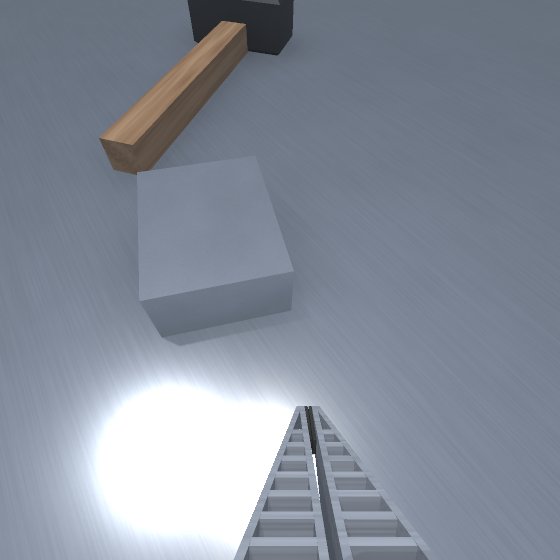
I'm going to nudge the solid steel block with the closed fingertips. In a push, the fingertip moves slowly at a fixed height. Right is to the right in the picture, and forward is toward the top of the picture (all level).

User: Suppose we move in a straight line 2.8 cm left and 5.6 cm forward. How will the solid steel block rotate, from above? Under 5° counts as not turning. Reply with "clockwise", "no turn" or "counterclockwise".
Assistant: no turn
